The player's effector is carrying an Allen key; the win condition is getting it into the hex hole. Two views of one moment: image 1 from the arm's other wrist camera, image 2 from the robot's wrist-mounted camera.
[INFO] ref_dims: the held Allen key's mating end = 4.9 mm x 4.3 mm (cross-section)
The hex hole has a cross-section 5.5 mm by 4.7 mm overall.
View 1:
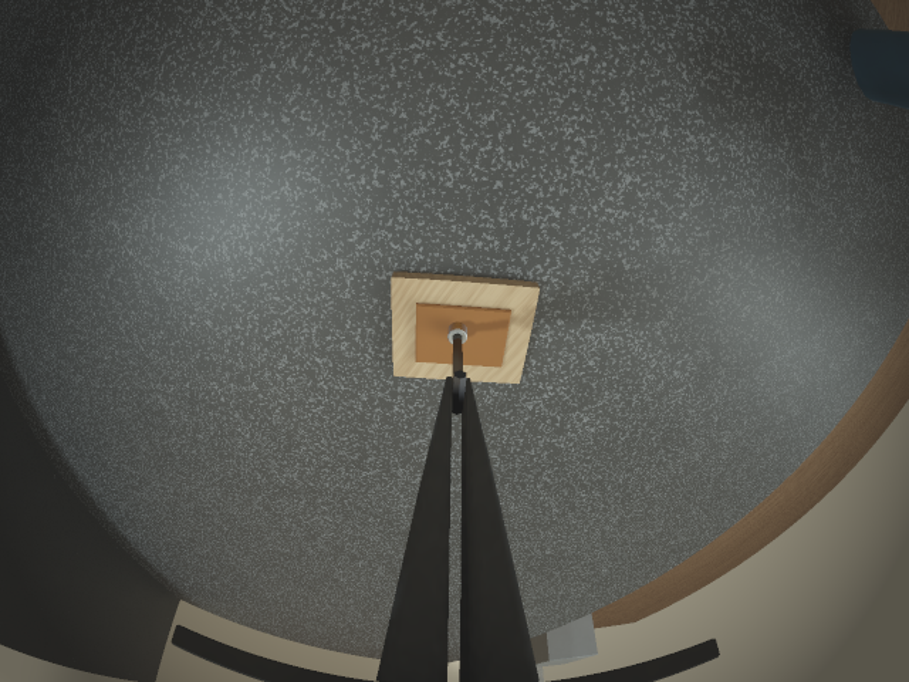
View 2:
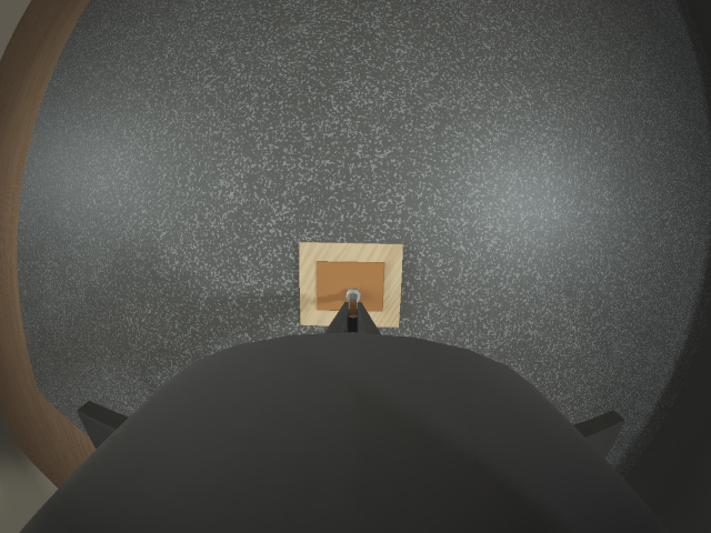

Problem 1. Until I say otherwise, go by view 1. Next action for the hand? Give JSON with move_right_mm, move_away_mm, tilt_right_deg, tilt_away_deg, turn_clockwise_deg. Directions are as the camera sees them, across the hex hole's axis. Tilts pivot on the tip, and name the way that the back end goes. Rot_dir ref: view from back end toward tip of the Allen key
{"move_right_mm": -0.1, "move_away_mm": 0.0, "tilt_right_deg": 0, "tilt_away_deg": 0, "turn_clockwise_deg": 0}
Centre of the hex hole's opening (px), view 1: (457, 337)
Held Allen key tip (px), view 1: (457, 342)
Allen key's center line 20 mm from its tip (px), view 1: (457, 368)
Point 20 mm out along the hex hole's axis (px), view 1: (457, 363)
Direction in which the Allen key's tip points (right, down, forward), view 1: [0.01, -0.55, 0.83]
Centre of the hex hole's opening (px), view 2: (353, 296)
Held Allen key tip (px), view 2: (353, 298)
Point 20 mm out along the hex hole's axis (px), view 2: (353, 305)
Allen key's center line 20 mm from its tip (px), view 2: (353, 307)
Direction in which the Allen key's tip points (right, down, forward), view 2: [0.00, -0.16, 0.99]
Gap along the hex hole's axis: 4 mm
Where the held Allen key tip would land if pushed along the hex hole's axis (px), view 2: (353, 296)
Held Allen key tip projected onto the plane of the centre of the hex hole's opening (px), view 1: (457, 337)
